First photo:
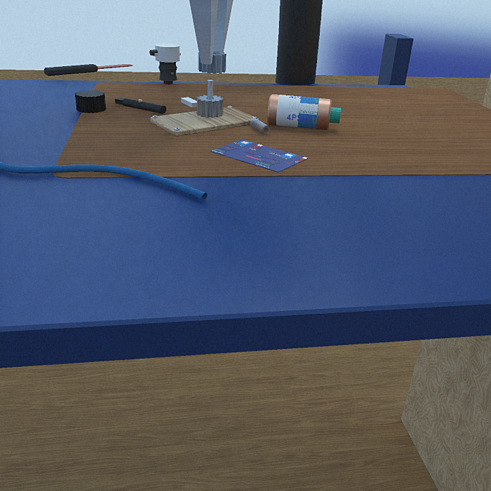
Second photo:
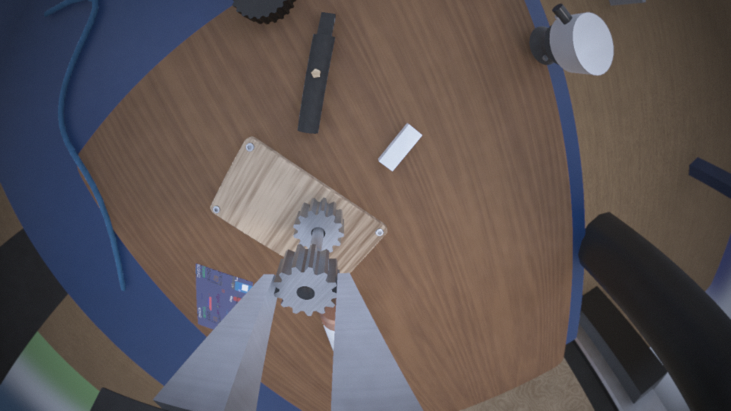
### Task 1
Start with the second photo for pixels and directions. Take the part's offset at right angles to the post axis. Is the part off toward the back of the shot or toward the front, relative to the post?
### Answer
Toward the back
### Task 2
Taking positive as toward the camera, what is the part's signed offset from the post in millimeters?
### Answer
-3.3 mm
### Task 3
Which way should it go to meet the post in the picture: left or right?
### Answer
Right
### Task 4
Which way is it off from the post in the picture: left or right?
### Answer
Left
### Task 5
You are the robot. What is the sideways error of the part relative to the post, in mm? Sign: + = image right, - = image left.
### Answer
-1.6 mm
